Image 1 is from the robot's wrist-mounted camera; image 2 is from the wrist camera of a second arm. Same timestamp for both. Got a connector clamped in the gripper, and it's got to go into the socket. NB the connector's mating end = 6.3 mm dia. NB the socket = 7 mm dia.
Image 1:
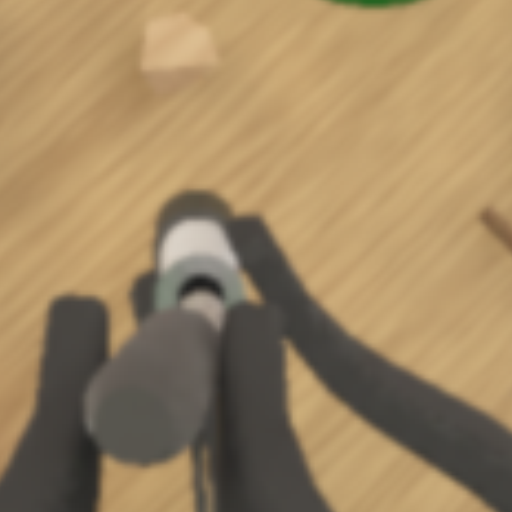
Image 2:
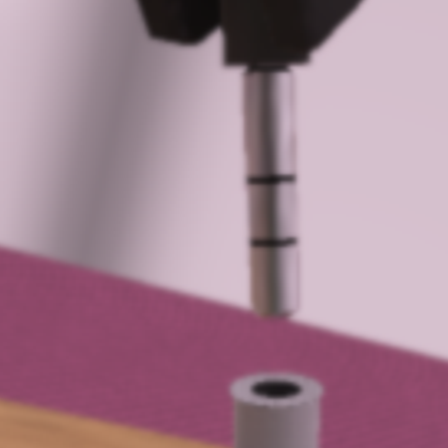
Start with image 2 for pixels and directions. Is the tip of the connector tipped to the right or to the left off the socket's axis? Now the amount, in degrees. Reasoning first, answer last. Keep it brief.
Tip at (276, 315)
30 mm back along its center line: (267, 65)
If it were straight, that would be at (277, 65)
The difference has a component of 10.8 px to the left
At about 8.45 px/mm, that's 10.8 / 8.45 = 1.3 mm
Its tail end leans asin(1.3 / 30) = 2° that way, so its tip points to the right
So: 2 deg right
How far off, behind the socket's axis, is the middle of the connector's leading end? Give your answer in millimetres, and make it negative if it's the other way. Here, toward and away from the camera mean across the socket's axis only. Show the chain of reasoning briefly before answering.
Image 2: tip at (276, 315), socket at (276, 389)
Image 1: tip at (202, 316), socket at (201, 297)
Let g be the gap along the axis, d the offset away from image 2's camera, and s the offset to the right in image 2
s ≈ -0.1 mm
In image 2 it looks 9.5 mm out along the axis: 0.94 g + 0.35 d = 9.5
In image 1 it looks 2.4 mm out along the axis: 0.22 g - 0.86 d - 0.45 s = 2.4
Solving: g = 10.2 mm, d = -0.1 mm
So: -0.1
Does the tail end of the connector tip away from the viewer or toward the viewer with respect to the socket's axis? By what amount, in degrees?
7 deg away
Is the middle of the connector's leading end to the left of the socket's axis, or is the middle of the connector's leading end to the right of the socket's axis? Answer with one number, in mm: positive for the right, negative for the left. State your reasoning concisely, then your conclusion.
Tip at (276, 315), socket at (276, 389)
Gap along the axis ≈ 10.2 mm
Pushed straight in, it lands at (275, 390)
Its miss has a component of 0.9 px to the left
Scale that way ≈ 7.48 px/mm
Offset = 0.9 / 7.48 = 0.1 mm
So: -0.1
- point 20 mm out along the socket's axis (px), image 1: (203, 332)
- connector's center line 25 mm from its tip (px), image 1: (182, 347)
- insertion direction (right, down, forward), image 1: [-0.03, -0.23, 0.97]
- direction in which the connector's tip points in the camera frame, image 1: [0.07, -0.14, 0.99]
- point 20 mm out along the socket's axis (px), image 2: (277, 239)
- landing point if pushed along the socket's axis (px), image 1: (201, 299)
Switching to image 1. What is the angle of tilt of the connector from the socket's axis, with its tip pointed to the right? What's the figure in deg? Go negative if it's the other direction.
6
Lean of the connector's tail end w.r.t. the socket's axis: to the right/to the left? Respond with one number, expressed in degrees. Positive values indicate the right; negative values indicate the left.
-6
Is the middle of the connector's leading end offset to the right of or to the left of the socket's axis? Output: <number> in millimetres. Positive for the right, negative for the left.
0.0
